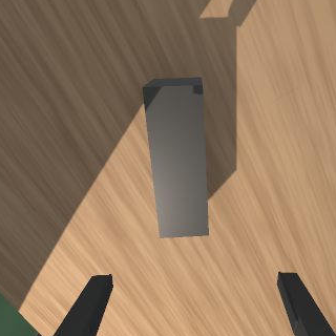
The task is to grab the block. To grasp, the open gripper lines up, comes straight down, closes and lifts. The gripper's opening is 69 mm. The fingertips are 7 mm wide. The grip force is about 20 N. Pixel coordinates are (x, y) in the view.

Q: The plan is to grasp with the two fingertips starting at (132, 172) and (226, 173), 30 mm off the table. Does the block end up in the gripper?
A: Yes
